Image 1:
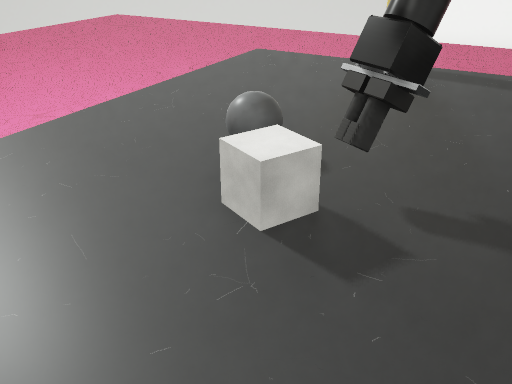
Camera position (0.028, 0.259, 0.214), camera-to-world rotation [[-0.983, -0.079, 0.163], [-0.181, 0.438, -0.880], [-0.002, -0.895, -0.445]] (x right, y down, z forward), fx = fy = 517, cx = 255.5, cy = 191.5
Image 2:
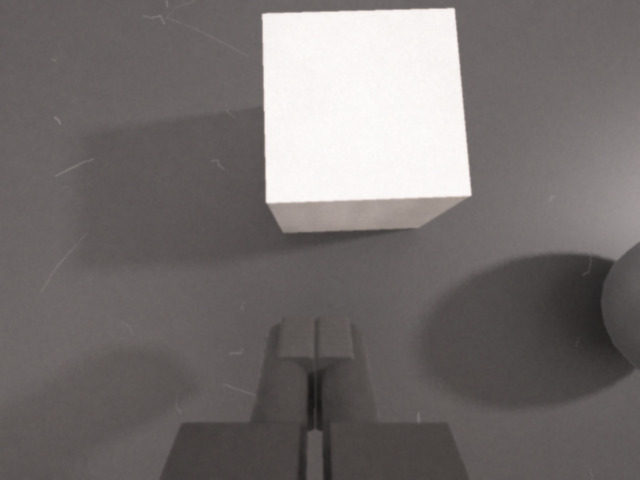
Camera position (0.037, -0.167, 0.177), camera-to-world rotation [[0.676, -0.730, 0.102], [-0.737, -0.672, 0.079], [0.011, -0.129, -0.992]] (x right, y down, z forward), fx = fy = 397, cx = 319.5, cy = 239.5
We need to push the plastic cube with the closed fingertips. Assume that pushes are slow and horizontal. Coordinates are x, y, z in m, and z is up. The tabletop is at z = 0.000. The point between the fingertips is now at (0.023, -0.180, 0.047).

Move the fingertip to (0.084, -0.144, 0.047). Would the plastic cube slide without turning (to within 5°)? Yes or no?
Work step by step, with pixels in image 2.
The push goes from (315, 351) to (357, 142).
In image 2, it goes mostly up.
The center of mass is at (354, 139). Projected to the push's height, it's at (358, 121).
The push's line passes through the center of mass.
Pushing up, through the center of mass, slides it with almost no turn.
Answer: Yes
